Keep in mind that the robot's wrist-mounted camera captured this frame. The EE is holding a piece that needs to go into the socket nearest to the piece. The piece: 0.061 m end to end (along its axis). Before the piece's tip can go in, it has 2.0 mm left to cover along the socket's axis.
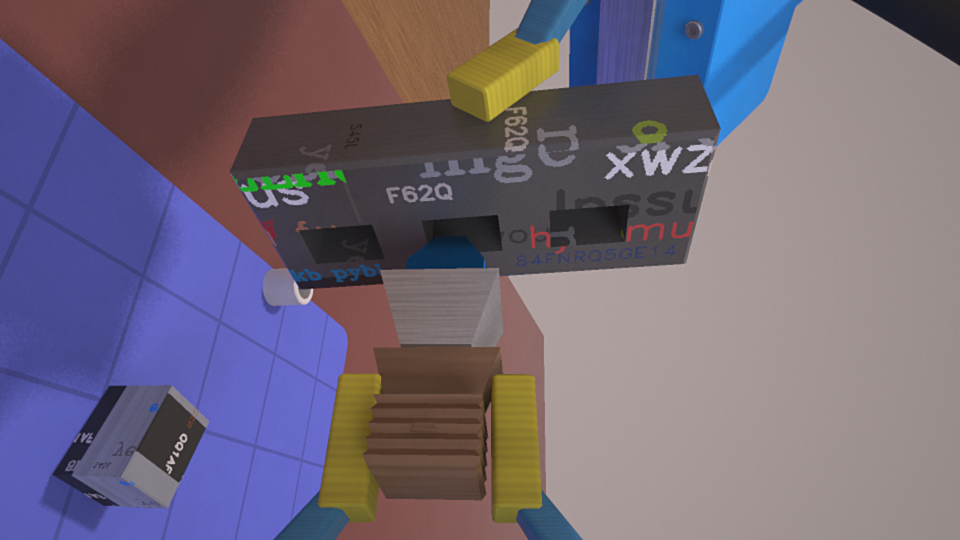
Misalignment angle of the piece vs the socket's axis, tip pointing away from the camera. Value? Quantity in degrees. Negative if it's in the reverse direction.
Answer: 1
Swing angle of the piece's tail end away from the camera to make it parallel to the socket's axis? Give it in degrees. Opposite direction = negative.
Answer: 1
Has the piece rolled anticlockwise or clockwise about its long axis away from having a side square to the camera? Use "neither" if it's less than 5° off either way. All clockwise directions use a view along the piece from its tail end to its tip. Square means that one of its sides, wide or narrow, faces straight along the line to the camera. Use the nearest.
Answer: anticlockwise
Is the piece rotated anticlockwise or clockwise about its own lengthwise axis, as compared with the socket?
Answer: clockwise
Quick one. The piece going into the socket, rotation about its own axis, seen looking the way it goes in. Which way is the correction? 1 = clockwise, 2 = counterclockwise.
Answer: 2
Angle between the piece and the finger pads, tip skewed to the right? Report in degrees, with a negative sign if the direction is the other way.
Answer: 2
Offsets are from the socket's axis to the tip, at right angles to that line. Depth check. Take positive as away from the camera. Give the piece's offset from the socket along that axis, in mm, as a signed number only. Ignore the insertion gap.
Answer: +0.6
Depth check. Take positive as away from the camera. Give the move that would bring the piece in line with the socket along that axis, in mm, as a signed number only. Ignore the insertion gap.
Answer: -0.6
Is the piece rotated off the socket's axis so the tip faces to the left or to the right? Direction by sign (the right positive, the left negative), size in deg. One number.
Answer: 2
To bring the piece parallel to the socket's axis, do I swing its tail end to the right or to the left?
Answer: right
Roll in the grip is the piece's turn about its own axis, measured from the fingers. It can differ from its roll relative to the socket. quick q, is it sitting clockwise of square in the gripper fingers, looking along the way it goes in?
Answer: no
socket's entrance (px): (463,236)
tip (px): (451,242)
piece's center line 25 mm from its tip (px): (443,324)
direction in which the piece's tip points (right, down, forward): [0.04, -0.77, 0.63]
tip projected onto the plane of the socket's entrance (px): (451,237)
